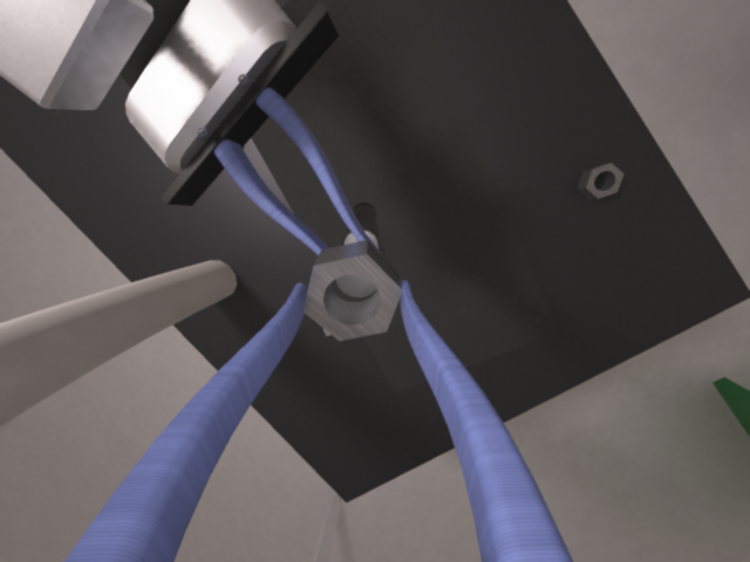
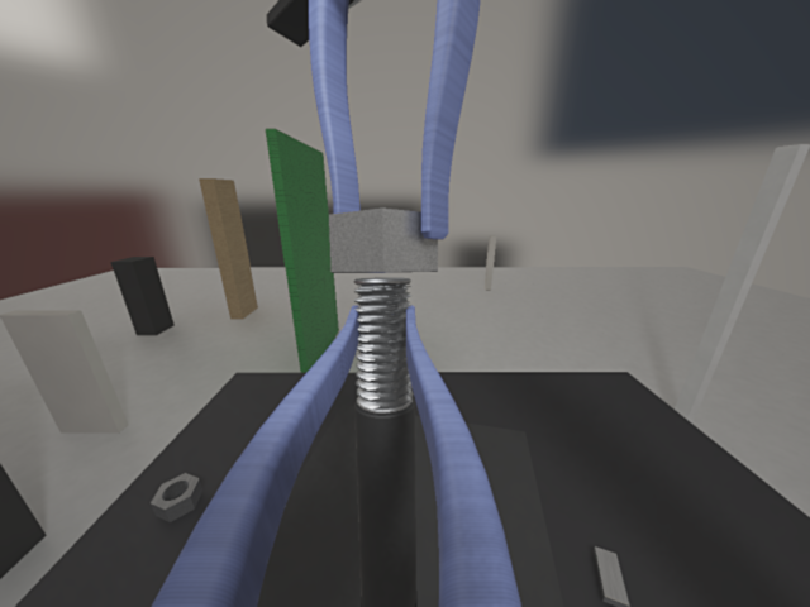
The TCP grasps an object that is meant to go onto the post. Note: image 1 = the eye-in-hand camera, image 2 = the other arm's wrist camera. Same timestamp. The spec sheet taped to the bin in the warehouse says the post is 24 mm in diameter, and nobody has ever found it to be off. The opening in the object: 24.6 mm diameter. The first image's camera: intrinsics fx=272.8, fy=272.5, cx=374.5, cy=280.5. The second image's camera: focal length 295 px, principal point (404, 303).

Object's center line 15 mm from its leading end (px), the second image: (385, 233)
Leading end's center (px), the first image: (354, 280)
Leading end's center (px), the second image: (385, 271)
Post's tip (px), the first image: (358, 278)
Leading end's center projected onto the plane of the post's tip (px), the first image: (354, 278)
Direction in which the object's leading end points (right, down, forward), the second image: [0.01, 0.99, 0.13]
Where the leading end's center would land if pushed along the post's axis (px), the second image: (385, 278)
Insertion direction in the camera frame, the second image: [0.01, 0.99, 0.13]
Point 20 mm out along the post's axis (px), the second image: (381, 228)
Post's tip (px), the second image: (382, 278)
